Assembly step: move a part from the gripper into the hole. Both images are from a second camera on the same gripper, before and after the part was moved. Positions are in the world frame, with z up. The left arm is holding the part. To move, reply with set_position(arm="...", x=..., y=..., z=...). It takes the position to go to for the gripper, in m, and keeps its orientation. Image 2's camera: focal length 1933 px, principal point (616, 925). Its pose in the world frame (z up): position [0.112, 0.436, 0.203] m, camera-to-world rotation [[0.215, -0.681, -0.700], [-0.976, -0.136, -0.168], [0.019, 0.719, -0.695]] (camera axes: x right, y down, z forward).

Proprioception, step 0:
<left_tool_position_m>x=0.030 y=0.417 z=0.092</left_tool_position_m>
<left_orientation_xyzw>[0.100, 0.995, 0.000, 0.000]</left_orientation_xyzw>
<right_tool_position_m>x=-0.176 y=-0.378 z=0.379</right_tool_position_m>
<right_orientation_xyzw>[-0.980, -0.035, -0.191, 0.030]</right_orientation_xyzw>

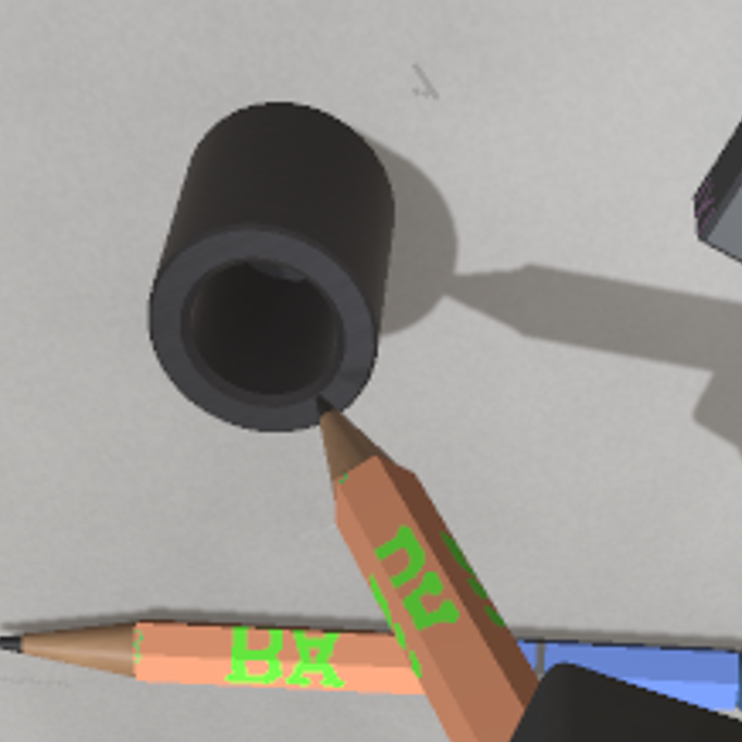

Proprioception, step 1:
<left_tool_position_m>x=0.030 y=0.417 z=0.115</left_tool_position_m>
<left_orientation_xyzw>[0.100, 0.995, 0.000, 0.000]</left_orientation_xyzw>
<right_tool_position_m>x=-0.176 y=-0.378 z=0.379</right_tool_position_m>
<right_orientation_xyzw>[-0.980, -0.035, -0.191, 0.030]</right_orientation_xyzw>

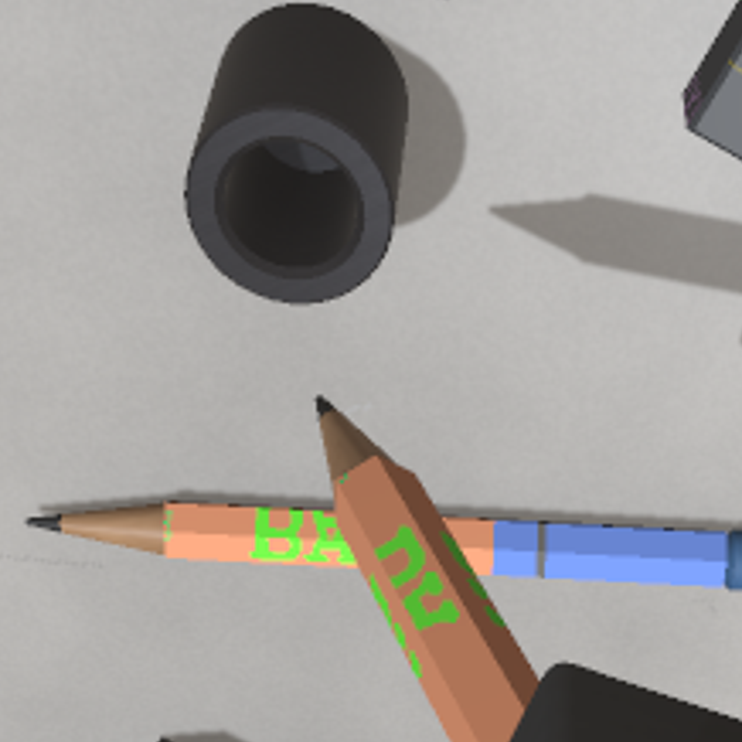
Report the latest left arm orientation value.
[0.100, 0.995, 0.000, 0.000]

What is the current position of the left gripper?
x=0.030 y=0.417 z=0.115

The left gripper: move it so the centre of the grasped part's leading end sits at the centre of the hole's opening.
set_position(arm="left", x=0.032, y=0.423, z=0.086)

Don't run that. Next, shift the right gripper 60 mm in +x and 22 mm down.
set_position(arm="right", x=-0.116, y=-0.378, z=0.357)
